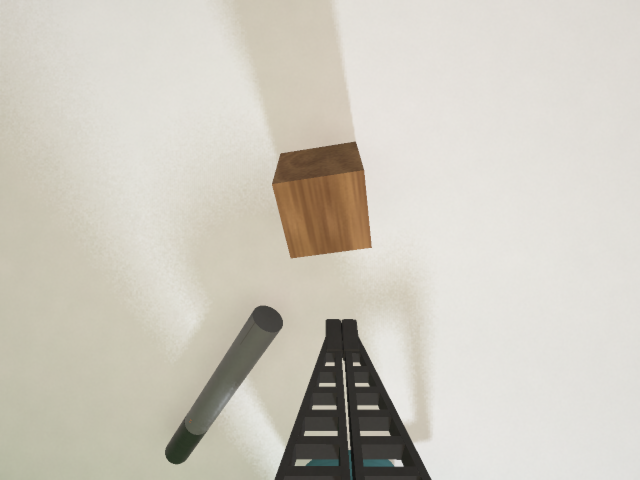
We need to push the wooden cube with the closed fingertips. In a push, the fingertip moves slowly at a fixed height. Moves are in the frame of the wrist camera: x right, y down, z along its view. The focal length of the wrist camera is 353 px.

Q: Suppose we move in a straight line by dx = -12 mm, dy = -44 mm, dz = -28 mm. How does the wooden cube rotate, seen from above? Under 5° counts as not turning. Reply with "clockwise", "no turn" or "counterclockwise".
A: clockwise

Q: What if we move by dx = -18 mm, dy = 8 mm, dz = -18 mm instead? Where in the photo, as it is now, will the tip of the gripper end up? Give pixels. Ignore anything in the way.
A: (294, 358)

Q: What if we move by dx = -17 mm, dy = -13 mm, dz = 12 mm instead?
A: (301, 289)

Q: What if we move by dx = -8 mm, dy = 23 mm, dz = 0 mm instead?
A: (321, 378)
